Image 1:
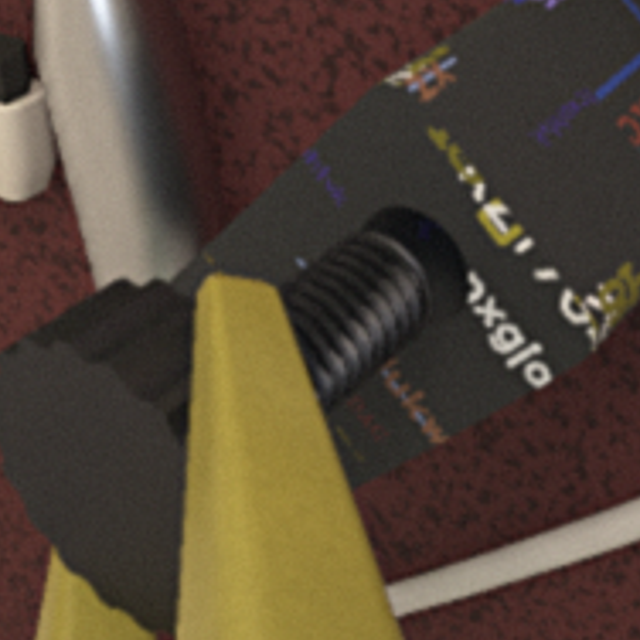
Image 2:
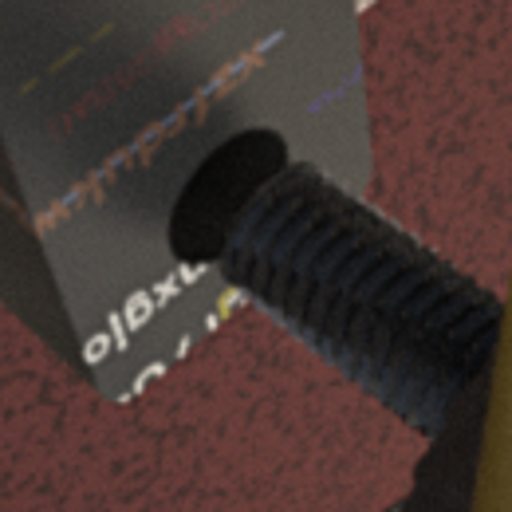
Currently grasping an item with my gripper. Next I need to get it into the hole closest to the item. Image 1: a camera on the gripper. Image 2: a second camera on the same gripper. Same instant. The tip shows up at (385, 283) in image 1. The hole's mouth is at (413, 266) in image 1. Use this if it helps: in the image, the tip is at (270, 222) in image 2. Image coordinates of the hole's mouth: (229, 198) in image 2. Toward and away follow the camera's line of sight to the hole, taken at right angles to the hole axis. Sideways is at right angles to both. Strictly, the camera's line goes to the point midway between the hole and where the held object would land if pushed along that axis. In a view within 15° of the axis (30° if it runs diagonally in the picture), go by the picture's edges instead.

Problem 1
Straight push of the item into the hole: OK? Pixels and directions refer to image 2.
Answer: Yes. It's lined up and straight, so guide it straight in.
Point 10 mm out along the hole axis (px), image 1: (351, 316)
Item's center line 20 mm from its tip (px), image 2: (462, 367)
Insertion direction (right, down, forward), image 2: [-0.75, -0.45, 0.48]
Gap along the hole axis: 4.2 mm
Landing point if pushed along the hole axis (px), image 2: (233, 194)
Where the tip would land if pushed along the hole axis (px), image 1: (410, 263)
